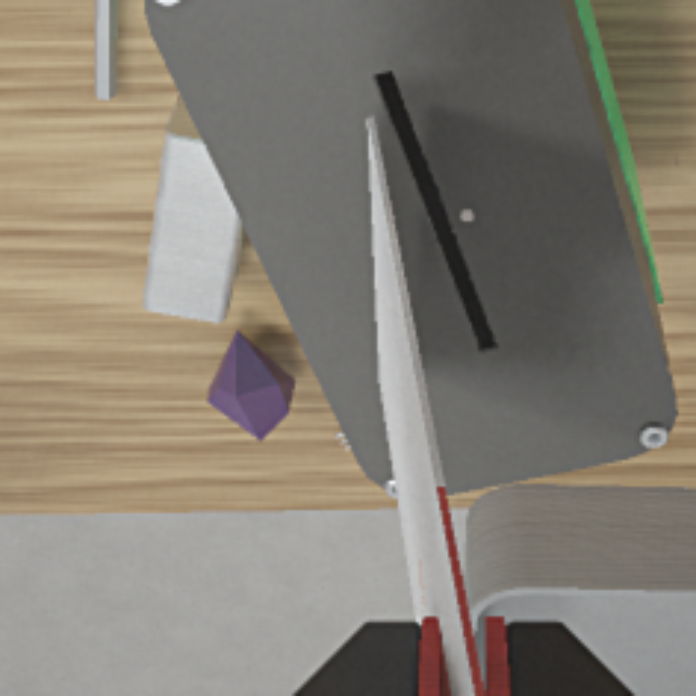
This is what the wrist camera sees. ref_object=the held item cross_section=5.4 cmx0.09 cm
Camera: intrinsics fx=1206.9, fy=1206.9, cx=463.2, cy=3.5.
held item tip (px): [376, 258]
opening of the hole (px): [439, 221]
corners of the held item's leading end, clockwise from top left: [367, 124], [374, 123], [384, 374], [379, 375]
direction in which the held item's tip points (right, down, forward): [-0.18, -0.52, 0.84]
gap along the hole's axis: 6.0 mm
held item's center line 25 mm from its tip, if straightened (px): [364, 382]
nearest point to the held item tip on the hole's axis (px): [438, 246]
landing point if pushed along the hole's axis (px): [379, 233]
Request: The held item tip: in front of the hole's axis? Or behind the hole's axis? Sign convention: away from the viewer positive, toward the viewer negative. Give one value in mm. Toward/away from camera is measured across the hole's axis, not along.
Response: 3.1
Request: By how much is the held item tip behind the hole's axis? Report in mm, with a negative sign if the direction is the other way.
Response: 3.1
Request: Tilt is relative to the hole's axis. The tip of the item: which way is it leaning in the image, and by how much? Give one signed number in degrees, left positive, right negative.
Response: 10.6°
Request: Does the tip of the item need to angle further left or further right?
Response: Further right
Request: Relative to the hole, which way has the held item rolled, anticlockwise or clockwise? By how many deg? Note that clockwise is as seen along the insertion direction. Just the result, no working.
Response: clockwise, 16.5°
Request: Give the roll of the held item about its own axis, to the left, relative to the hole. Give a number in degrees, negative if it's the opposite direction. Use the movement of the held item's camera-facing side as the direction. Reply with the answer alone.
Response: -16.5
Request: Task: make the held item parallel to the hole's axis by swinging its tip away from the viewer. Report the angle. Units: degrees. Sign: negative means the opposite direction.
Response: 2.8
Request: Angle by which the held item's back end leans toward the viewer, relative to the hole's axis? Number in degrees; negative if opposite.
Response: -2.8
